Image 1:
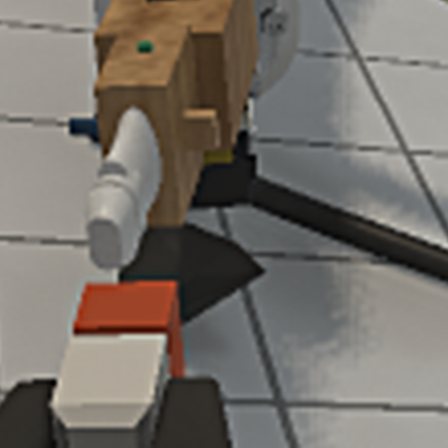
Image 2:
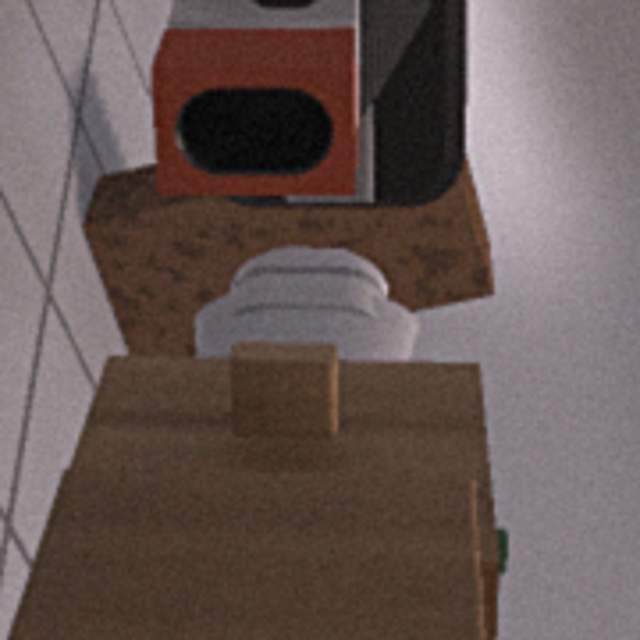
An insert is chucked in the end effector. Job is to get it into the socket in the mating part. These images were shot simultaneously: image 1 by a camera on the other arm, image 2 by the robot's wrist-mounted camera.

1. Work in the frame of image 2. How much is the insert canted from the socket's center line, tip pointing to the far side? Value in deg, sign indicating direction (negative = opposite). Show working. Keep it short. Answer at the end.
If it were straight, the insert would be seen about 27° from end-on
It's seen about 24° from end-on
Its back end leans 27 - 24 = 3° to the near side, so its tip points to the far side
=> 3

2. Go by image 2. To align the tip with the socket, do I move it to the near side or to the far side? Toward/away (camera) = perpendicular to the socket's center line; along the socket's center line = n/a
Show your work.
Image 2: tip at (311, 275), socket at (254, 132)
Image 1: tip at (104, 244), socket at (137, 337)
Let g be the gap along the axis, d the offset away from image 2's camera, and s the offset to the right in image 2
s ≈ 5.3 mm
In image 2 it looks 8.6 mm out along the axis: 0.39 g + 0.92 d - 0.05 s = 8.6
In image 1 it looks 9.8 mm out along the axis: 0.57 g - 0.34 d + 0.75 s = 9.8
Solving: g = 12.7 mm, d = 4.2 mm
=> near side

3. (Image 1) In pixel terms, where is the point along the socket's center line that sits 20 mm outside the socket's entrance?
(157, 245)

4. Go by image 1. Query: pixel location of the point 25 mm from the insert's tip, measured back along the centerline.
(143, 145)

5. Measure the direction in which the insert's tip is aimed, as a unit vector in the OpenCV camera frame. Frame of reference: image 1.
[-0.09, 0.49, -0.87]

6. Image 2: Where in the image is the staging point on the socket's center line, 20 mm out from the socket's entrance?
(230, 256)

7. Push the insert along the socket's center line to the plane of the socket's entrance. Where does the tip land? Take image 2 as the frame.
(318, 194)

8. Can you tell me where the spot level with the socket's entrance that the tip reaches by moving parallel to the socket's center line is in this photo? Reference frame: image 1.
(88, 303)
